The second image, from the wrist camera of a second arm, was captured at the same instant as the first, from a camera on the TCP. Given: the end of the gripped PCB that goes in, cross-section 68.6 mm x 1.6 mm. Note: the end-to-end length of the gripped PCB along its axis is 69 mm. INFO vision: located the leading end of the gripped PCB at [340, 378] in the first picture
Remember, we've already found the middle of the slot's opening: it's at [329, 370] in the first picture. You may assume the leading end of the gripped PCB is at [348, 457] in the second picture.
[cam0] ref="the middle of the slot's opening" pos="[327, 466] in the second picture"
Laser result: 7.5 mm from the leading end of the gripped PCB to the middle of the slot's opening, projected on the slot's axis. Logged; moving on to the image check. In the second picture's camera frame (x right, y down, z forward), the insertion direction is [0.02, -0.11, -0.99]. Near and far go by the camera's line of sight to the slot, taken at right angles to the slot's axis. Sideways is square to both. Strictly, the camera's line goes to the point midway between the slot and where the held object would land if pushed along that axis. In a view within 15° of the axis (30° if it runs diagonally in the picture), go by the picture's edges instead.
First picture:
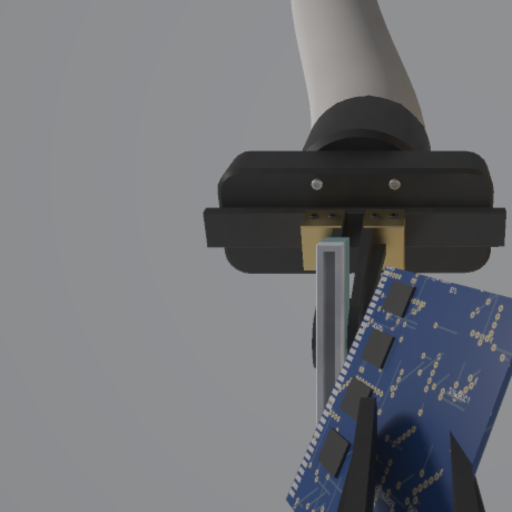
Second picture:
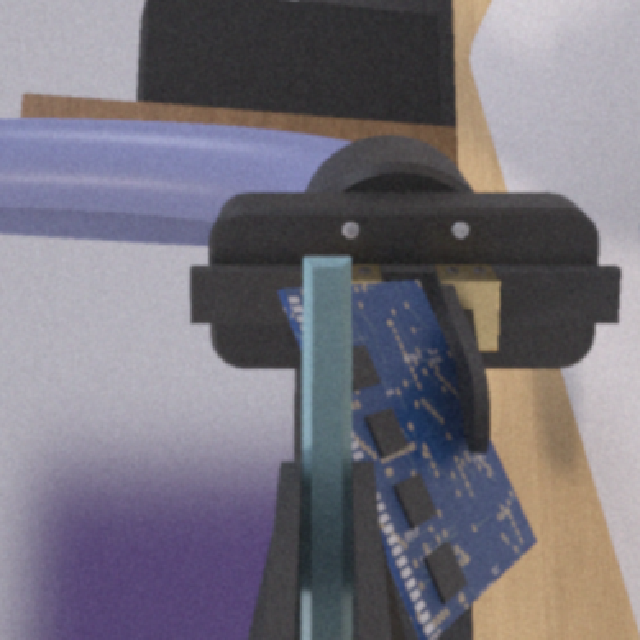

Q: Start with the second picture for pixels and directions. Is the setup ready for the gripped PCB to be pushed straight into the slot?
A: No. Tilt the gripped PCB's back end 28.1° left, pivoting on its leading end. Turn it 26.2° counterclockwise, as seen from its back end. Move the gripped PCB 4 mm left. Then slide it straight in.

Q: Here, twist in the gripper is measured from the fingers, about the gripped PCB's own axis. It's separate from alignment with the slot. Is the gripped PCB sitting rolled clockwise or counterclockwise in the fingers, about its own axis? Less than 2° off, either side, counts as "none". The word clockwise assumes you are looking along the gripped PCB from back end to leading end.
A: clockwise

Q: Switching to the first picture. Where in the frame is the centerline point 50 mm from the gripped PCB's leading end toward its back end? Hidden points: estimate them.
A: [426, 438]

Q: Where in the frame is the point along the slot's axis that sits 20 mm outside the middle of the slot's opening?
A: [319, 392]

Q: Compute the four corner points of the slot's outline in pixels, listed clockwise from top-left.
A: [323, 251], [335, 251], [334, 489], [322, 490]

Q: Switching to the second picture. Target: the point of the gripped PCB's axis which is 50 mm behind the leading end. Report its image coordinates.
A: [445, 417]

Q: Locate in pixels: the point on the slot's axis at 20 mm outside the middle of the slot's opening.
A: [327, 444]

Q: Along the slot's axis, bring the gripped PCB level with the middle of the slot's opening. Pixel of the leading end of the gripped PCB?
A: [349, 466]

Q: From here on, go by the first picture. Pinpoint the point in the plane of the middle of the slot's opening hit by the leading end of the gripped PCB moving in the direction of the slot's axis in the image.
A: [342, 370]

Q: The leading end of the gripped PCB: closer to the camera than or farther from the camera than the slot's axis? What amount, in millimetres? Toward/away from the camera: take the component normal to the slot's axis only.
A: closer, 2 mm
